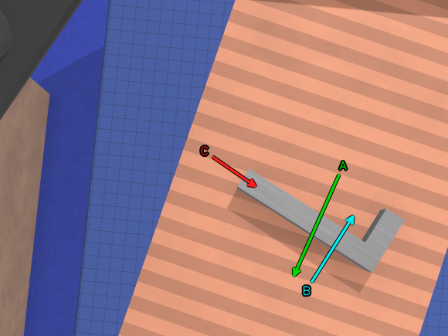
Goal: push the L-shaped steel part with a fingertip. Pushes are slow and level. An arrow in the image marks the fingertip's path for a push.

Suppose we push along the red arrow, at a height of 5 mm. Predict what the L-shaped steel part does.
It slides along with almost no turn.
